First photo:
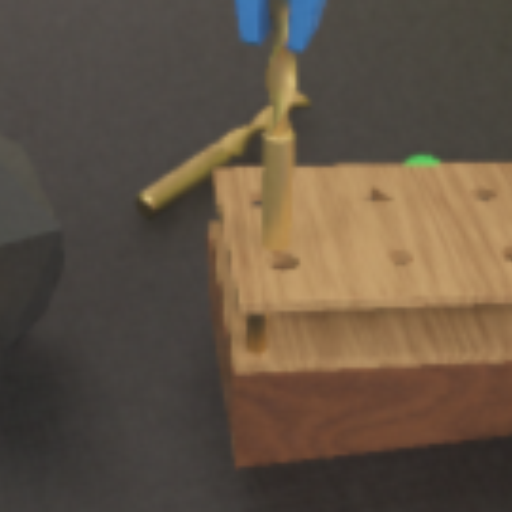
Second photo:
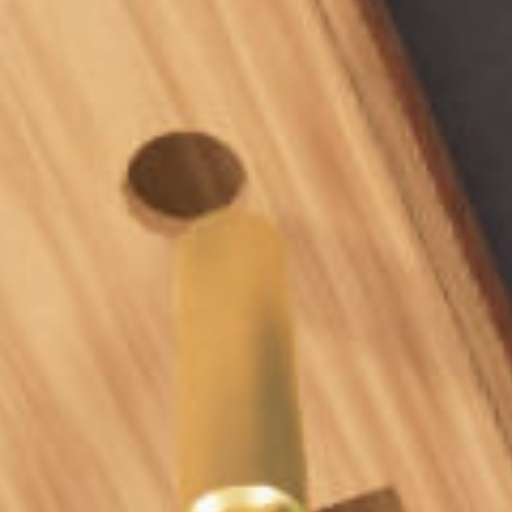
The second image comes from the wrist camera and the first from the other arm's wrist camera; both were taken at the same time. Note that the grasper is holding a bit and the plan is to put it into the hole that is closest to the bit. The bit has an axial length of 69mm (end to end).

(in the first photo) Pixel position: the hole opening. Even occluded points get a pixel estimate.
(282, 260)

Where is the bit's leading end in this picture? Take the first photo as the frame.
(275, 245)

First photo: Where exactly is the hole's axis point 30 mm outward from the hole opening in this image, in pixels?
(289, 152)

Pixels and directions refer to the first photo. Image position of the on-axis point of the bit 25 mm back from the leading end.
(278, 155)

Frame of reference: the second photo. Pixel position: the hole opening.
(186, 188)

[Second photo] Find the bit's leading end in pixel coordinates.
(231, 252)

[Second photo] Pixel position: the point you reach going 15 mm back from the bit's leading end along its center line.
(238, 381)

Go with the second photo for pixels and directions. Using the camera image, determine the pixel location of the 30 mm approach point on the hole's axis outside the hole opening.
(174, 451)

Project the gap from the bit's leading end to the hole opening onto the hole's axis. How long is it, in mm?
1.4 mm

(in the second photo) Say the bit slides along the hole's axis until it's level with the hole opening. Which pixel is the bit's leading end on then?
(231, 241)

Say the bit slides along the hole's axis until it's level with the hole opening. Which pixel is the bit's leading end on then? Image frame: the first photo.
(275, 251)

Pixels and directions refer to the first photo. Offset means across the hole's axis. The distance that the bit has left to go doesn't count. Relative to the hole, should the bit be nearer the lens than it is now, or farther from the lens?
Nearer

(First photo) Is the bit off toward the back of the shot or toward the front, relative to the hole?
Toward the back

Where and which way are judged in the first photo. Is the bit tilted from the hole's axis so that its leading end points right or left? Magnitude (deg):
1.4° right

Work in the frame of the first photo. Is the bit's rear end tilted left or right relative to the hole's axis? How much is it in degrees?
1.4° left

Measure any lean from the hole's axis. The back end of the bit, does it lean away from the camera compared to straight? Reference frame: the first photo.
Yes

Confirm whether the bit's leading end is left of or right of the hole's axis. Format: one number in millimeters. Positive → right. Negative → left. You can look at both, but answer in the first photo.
-2.0

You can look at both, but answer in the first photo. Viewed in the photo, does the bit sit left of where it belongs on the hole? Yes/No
Yes

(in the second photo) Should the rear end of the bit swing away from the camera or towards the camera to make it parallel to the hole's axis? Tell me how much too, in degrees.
1.2° towards

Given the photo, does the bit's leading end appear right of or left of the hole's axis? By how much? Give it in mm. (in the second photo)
3.1 mm right

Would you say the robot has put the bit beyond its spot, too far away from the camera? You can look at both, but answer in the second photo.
Yes

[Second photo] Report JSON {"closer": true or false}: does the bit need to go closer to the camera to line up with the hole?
{"closer": true}
